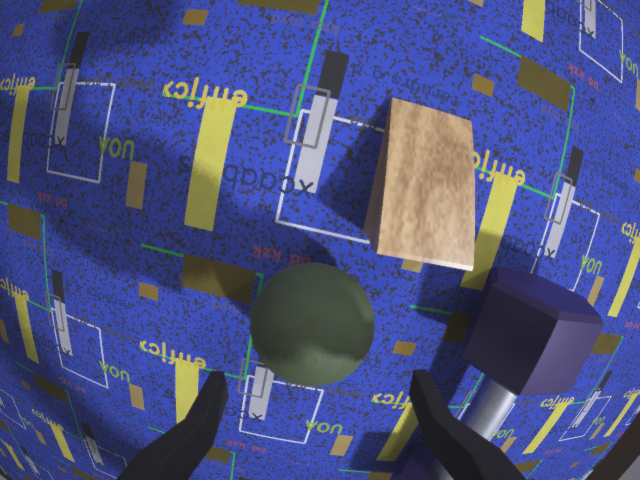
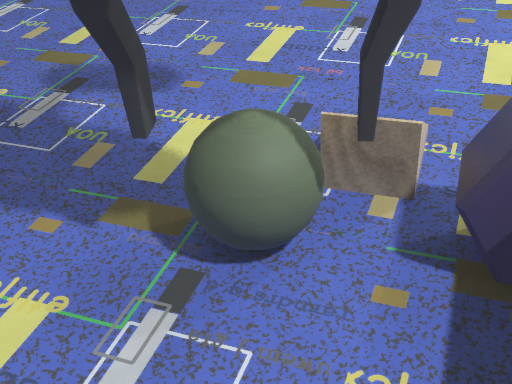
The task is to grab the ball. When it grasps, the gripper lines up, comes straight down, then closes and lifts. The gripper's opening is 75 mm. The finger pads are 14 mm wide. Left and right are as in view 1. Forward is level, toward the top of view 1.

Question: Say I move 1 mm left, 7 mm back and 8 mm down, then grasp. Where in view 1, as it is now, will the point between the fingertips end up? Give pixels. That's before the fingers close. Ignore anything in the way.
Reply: (315, 388)

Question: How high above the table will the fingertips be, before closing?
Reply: 50 mm

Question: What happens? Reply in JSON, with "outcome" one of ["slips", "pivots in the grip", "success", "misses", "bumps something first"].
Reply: {"outcome": "slips"}

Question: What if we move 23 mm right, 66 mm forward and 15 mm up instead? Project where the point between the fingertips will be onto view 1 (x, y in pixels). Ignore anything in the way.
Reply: (402, 236)

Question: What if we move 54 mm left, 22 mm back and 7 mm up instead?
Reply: (195, 428)

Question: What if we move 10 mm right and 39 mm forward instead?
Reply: (347, 299)
